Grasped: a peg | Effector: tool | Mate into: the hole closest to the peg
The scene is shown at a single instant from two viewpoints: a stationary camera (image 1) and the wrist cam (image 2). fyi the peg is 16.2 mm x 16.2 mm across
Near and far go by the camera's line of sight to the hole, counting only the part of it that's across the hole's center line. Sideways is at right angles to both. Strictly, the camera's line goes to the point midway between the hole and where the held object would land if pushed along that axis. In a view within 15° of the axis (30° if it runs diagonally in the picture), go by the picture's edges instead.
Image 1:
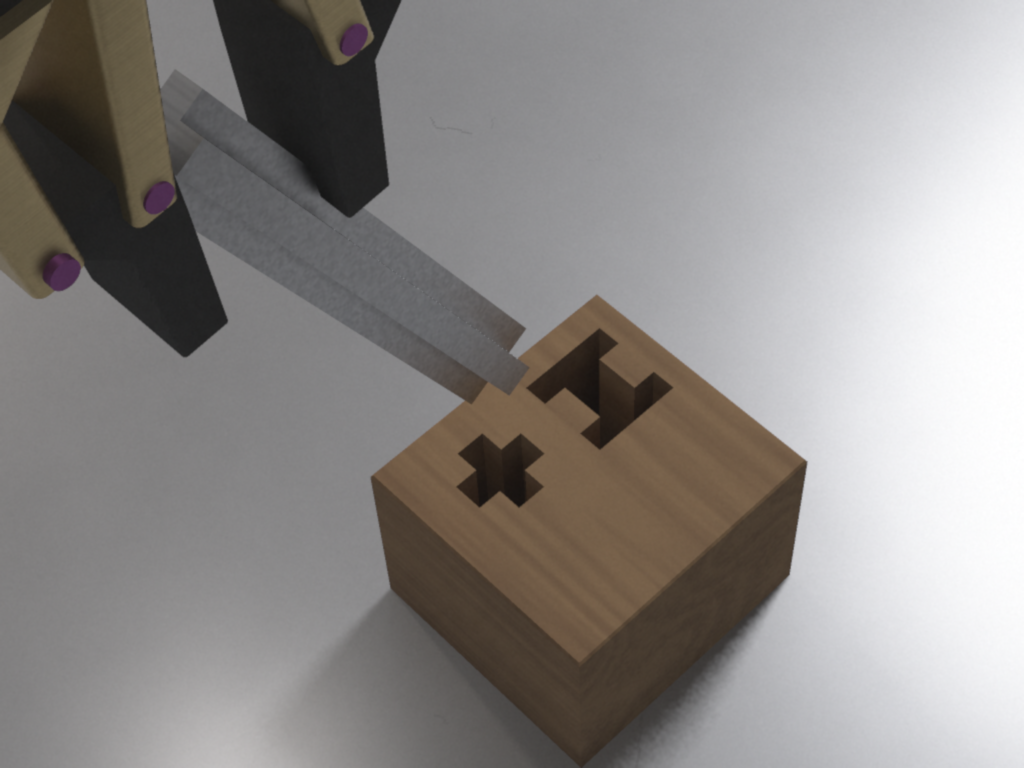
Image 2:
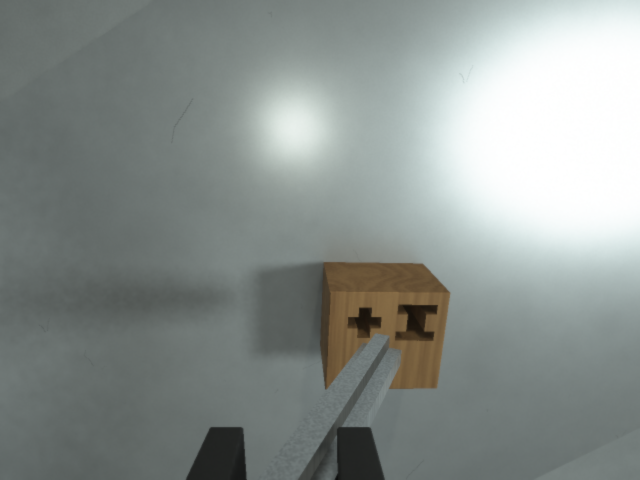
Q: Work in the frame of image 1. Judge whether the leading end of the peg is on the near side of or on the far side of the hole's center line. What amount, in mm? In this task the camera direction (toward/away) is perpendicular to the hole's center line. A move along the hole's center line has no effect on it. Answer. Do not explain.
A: Far side, 3.2 mm
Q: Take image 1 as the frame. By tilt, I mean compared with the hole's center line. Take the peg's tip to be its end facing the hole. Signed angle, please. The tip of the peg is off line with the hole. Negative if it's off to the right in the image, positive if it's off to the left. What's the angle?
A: -24.3°
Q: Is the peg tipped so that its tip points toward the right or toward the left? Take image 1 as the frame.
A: Its tip points toward the right.
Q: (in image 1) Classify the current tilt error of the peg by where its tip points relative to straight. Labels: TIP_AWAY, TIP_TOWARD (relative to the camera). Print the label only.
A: TIP_AWAY
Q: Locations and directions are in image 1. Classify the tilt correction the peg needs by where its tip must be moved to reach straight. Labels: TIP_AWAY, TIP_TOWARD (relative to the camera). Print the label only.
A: TIP_TOWARD
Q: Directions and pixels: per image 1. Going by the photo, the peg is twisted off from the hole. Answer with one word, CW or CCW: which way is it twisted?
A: CCW
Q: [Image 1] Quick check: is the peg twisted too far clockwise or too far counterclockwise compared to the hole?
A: counterclockwise
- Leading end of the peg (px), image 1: (487, 357)
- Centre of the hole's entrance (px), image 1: (500, 470)
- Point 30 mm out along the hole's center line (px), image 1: (493, 378)
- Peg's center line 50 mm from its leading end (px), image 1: (342, 259)
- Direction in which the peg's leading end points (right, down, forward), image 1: [0.43, 0.29, 0.86]
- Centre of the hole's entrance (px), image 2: (364, 322)
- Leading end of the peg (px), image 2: (381, 353)
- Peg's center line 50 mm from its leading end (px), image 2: (339, 421)
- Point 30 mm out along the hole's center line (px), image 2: (376, 357)
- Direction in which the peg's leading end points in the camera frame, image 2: [0.40, -0.14, 0.91]
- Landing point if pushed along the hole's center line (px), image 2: (367, 317)
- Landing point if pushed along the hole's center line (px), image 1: (495, 455)
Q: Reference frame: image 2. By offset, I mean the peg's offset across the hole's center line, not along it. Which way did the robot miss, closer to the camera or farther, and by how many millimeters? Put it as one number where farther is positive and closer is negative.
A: -2.2 mm
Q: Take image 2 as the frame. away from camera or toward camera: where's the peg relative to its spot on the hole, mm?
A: toward camera, 2.2 mm
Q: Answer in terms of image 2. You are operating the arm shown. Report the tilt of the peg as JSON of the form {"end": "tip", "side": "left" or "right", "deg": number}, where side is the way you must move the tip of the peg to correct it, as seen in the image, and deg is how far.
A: {"end": "tip", "side": "left", "deg": 22.6}
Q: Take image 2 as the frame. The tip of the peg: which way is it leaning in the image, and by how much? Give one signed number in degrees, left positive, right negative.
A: -22.6°
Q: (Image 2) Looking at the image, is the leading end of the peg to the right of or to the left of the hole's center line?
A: Right
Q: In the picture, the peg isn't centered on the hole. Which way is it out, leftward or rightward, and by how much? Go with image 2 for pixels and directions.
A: Rightward, 2.5 mm
